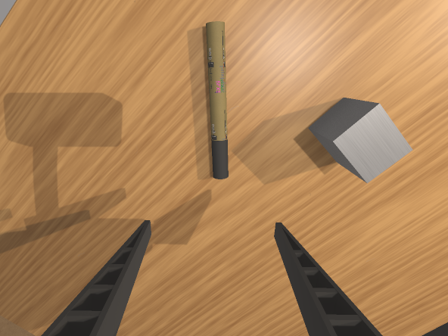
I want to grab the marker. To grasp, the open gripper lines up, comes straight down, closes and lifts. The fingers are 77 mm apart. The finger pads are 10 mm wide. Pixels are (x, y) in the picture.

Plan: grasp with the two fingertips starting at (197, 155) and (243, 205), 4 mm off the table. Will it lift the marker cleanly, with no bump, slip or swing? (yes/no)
no
